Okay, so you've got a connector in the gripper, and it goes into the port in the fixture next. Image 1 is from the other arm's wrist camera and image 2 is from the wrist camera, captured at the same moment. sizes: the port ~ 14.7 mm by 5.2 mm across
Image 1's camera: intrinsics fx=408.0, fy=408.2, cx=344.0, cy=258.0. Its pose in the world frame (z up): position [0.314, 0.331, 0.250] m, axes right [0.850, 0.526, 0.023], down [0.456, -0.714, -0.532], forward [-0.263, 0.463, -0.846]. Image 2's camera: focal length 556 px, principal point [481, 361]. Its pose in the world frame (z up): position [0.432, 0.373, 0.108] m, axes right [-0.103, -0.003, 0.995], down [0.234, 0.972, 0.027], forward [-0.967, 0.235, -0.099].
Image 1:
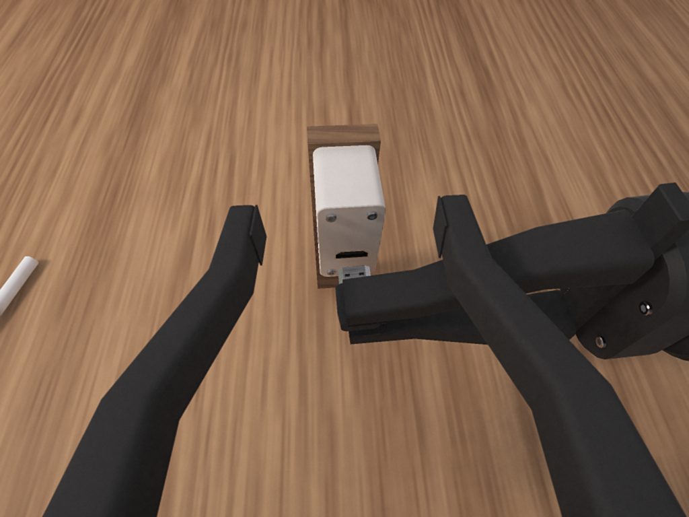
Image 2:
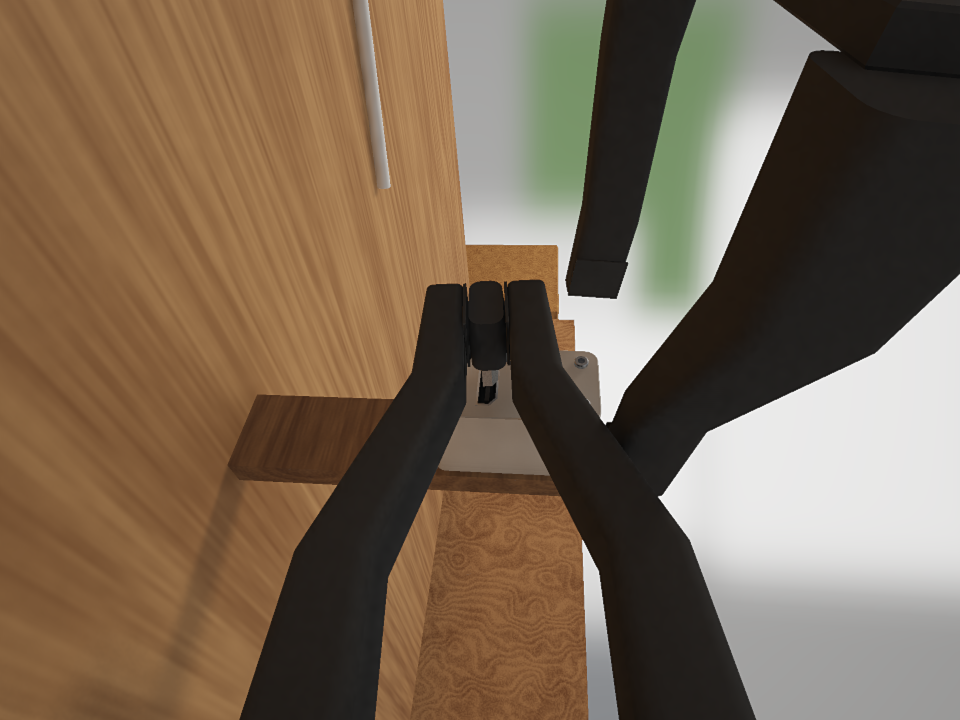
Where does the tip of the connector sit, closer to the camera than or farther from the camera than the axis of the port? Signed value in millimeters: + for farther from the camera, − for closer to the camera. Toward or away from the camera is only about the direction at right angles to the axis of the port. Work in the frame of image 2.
0
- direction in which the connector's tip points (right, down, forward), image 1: [-0.09, -0.84, 0.53]
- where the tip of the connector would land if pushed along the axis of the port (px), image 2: [491, 384]
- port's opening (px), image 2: [488, 384]
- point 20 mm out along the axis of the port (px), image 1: [356, 293]
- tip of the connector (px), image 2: [490, 367]
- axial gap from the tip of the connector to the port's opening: 8 mm
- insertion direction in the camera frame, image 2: [0.06, 0.64, 0.77]
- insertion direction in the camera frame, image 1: [-0.09, -0.84, 0.53]
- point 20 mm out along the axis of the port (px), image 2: [484, 341]

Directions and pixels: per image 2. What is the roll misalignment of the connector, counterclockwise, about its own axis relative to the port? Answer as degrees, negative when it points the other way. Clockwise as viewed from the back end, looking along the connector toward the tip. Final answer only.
5

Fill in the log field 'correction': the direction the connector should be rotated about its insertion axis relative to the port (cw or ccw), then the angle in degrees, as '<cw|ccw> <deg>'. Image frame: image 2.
cw 5
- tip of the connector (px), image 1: [353, 268]

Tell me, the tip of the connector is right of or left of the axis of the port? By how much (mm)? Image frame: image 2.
right, 1 mm
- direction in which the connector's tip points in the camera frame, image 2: [0.06, 0.64, 0.77]
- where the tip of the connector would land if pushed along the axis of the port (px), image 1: [351, 253]
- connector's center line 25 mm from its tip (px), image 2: [486, 307]
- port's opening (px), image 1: [351, 254]
